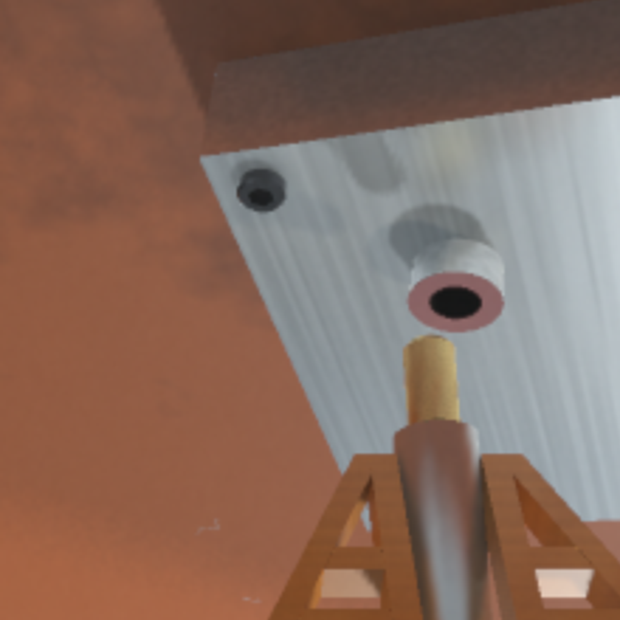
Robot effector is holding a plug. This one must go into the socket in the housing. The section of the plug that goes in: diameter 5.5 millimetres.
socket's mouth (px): x=455, y=302
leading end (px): x=427, y=342
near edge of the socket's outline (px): x=456, y=285
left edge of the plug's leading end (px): x=409, y=343
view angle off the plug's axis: 64°
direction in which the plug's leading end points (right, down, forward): [0.00, -0.93, 0.37]
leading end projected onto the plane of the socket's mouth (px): x=432, y=292
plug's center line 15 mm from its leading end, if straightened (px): x=418, y=458
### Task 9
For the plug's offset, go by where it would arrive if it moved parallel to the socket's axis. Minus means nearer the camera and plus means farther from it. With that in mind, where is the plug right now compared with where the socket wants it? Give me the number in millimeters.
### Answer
-1.6 mm
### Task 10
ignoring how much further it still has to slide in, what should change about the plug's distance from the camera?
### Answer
make it farther
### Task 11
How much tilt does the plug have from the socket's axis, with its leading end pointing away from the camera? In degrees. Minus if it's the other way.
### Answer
-12
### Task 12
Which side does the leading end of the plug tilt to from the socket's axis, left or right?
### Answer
left
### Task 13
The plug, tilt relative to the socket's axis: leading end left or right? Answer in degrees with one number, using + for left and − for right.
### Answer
8
